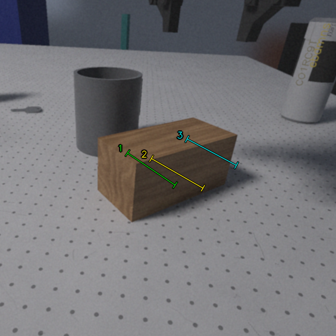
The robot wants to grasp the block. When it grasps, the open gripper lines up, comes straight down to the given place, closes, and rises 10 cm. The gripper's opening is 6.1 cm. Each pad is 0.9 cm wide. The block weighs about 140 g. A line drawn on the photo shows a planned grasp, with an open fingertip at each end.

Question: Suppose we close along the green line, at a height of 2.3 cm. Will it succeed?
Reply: Yes
